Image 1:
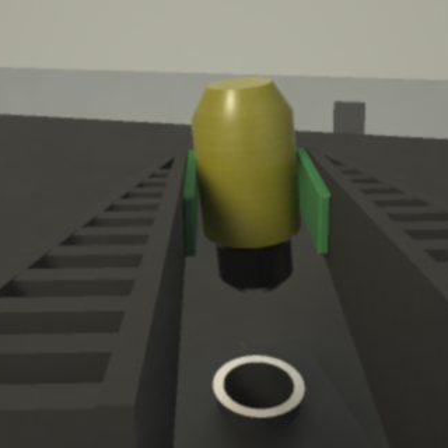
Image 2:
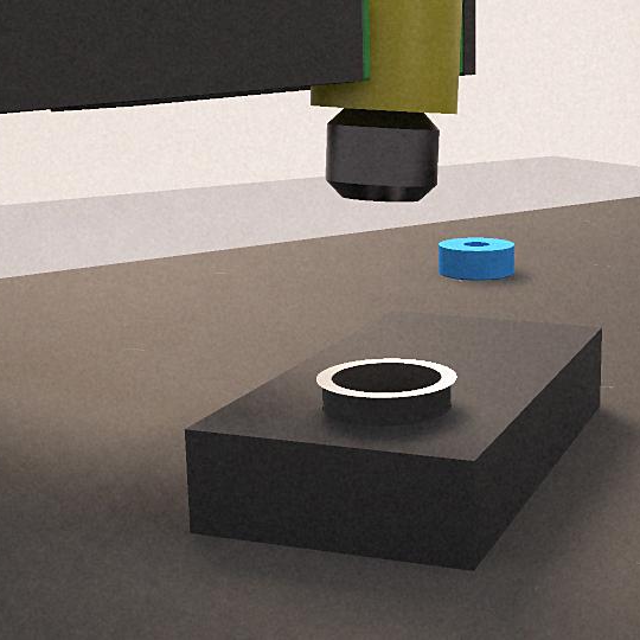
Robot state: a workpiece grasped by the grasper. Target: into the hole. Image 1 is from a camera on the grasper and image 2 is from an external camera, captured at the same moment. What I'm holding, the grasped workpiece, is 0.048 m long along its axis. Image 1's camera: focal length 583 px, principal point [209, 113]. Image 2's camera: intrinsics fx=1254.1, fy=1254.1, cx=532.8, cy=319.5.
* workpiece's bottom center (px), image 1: [256, 280]
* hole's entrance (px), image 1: [258, 384]
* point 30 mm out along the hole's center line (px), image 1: [258, 275]
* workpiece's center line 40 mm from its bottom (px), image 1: [242, 119]
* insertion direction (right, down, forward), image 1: [0.02, 0.98, 0.22]
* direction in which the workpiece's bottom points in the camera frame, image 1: [0.10, 0.97, 0.21]
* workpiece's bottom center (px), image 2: [380, 198]
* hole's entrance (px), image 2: [386, 377]
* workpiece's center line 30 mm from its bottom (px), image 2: [388, 5]
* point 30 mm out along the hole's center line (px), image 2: [384, 195]
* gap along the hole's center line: 29.4 mm
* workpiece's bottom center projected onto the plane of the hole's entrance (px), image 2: [383, 375]
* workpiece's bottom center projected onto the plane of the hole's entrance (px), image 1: [256, 387]
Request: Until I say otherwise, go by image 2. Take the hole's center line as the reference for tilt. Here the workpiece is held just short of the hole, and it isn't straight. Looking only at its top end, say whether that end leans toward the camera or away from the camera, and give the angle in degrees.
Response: Away from the camera, 4°
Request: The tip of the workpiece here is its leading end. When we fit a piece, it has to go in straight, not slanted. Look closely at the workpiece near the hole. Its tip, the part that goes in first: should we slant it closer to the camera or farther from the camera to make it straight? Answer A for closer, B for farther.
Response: B
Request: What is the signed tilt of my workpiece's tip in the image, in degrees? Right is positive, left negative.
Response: -3°
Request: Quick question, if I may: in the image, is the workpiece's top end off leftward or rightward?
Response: It is off 3° rightward.
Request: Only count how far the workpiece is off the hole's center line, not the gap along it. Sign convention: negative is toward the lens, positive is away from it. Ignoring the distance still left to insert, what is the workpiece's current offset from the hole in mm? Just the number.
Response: 1.1
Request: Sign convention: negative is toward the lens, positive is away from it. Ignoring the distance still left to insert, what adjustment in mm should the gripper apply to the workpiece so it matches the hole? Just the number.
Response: -1.1
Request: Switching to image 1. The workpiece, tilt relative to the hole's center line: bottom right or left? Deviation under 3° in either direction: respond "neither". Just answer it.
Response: right
